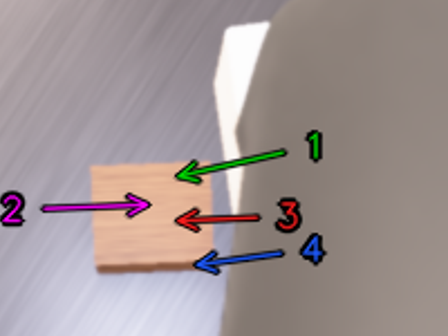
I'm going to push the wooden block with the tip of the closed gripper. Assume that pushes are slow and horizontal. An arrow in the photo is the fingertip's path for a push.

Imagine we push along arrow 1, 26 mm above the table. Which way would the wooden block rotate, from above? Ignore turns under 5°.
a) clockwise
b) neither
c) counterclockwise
c
